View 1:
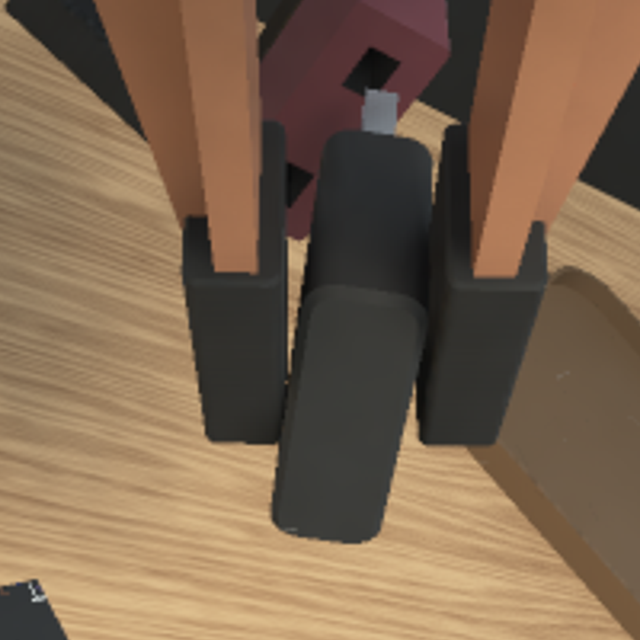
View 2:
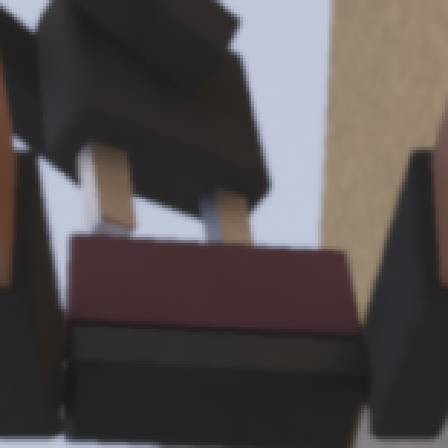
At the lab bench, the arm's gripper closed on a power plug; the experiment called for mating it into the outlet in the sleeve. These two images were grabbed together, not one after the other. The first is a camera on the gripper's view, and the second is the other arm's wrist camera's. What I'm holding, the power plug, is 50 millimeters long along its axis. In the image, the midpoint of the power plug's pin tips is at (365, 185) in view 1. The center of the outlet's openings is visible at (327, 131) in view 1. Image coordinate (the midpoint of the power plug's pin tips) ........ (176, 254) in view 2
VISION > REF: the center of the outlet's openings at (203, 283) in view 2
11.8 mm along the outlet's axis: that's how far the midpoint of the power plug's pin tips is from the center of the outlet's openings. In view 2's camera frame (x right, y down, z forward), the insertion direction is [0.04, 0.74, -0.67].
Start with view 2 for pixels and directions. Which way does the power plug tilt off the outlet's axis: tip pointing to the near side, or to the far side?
far side

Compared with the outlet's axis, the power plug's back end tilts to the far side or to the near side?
near side

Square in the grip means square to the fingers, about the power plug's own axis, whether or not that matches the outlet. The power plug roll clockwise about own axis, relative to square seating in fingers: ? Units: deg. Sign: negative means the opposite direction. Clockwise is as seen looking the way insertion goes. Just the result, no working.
7

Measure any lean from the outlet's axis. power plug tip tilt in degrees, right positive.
4

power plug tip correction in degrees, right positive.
-4

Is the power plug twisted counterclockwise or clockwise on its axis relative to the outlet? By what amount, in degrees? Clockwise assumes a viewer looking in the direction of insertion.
counterclockwise, 24°

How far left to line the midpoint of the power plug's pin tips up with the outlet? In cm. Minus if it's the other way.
-0.4

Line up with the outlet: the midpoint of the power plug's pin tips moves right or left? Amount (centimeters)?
right, 0.4 cm

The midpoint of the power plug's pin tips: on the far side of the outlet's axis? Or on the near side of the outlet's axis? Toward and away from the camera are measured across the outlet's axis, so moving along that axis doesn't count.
far side

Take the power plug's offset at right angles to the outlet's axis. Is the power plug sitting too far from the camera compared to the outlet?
Yes

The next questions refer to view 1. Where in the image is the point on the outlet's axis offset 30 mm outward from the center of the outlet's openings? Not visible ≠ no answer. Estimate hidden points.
(328, 285)

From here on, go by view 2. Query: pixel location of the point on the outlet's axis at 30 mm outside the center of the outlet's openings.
(192, 163)

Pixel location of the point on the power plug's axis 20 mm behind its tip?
(161, 163)

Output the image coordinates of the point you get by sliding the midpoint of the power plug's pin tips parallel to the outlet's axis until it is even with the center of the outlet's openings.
(179, 304)

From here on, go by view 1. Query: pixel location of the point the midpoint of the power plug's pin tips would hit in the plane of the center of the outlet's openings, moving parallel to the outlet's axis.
(363, 129)

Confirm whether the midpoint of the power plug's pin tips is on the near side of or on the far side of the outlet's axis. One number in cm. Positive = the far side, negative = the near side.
0.0

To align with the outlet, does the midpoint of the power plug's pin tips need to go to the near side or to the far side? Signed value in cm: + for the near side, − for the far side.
0.0
